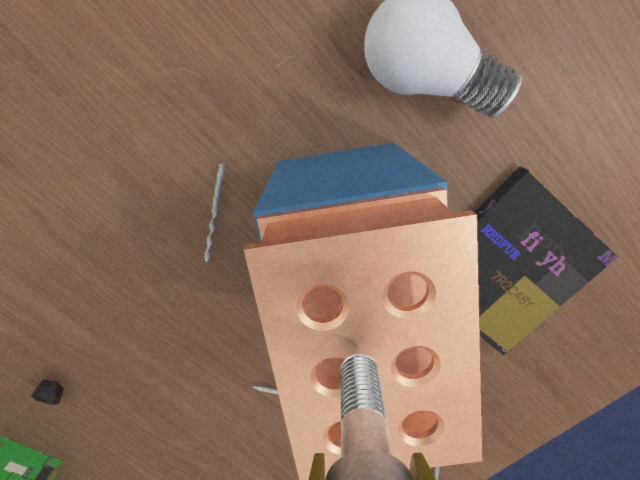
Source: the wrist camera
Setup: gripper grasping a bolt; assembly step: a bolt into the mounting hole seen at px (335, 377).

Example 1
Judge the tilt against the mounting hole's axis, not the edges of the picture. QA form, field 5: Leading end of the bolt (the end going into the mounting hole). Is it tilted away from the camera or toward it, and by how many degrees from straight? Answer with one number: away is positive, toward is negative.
4°
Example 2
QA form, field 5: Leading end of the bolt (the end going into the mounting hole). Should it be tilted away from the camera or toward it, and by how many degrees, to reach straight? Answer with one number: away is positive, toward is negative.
-4°
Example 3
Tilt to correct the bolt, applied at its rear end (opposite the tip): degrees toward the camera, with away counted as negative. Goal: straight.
-4°
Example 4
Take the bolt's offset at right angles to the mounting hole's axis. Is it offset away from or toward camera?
Toward
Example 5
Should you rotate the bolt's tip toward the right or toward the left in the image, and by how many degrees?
Toward the left, 3°
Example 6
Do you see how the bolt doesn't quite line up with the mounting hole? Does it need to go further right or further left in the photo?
It needs to go further left.
